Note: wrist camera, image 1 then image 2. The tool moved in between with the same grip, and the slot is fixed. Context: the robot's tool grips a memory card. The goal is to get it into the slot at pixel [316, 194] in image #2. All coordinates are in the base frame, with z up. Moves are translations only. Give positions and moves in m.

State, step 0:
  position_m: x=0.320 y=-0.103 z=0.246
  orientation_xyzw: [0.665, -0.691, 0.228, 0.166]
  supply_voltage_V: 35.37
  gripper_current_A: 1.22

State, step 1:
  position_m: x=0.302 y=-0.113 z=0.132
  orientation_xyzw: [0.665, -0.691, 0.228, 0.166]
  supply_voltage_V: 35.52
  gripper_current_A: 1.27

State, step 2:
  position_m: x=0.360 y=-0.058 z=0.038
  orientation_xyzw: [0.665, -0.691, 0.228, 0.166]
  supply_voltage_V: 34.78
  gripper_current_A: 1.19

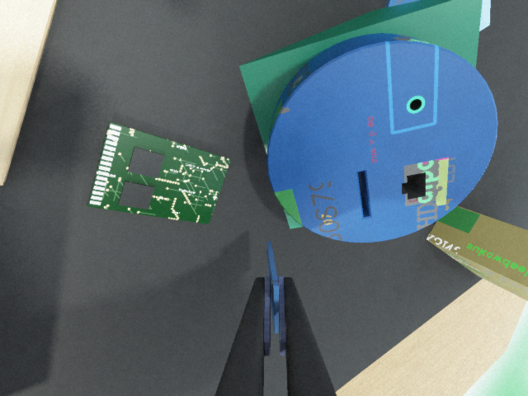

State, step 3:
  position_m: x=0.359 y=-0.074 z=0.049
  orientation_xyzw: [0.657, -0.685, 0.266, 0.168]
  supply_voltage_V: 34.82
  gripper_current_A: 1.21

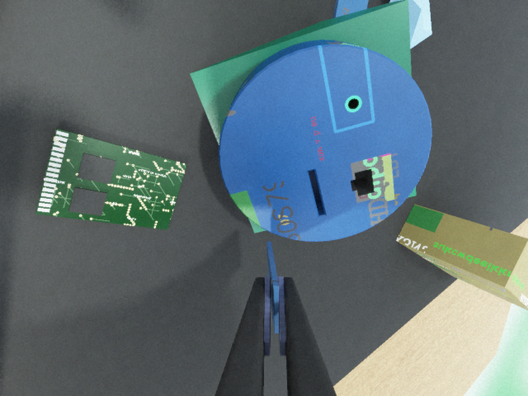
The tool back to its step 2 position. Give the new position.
x=0.360 y=-0.058 z=0.038
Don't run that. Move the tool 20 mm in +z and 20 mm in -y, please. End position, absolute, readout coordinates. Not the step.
x=0.359 y=-0.094 z=0.069
